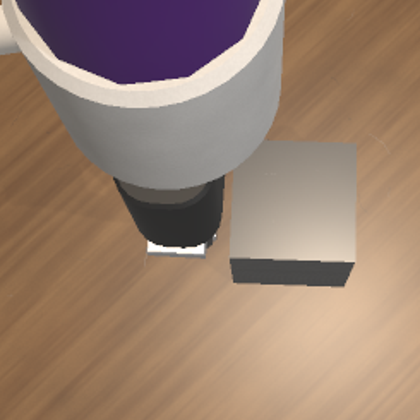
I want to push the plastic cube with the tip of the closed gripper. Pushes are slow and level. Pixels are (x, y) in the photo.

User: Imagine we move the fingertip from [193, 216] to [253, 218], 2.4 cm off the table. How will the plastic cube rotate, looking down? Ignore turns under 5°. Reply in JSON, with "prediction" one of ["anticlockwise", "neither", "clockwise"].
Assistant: {"prediction": "neither"}

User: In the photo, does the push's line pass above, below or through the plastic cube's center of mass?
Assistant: Through it
